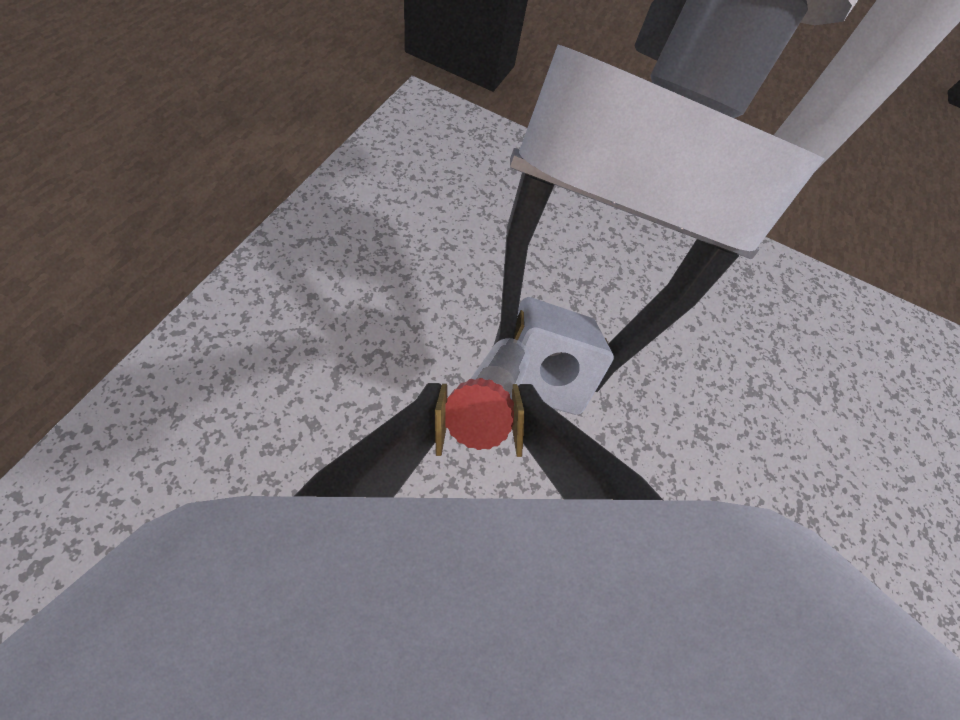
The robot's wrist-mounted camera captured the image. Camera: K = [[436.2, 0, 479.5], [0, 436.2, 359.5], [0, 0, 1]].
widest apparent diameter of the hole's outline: 40 px
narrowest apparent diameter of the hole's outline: 33 px
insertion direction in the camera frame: [0.01, -0.50, 0.87]
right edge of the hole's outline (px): (579, 365)

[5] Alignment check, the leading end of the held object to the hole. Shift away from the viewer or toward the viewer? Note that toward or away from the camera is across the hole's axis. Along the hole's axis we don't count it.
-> away

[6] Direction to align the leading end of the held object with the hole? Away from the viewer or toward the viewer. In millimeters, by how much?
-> away, 15.7 mm
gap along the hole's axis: 2.9 mm

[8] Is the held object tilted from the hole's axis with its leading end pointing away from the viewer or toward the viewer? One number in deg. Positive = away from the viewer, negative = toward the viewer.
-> +14

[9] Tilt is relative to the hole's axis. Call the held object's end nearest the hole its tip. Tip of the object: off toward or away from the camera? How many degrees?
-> Away, 14°
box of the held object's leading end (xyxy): [492, 339, 527, 373]

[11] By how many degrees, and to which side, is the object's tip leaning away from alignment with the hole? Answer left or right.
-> 9 degrees, right

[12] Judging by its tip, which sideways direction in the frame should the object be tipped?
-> Left
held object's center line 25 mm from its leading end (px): (502, 371)
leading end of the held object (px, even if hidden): (510, 357)
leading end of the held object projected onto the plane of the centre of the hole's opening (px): (509, 354)
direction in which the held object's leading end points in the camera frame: [0.22, -0.30, 0.93]
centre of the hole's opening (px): (559, 369)
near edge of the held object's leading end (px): (507, 339)
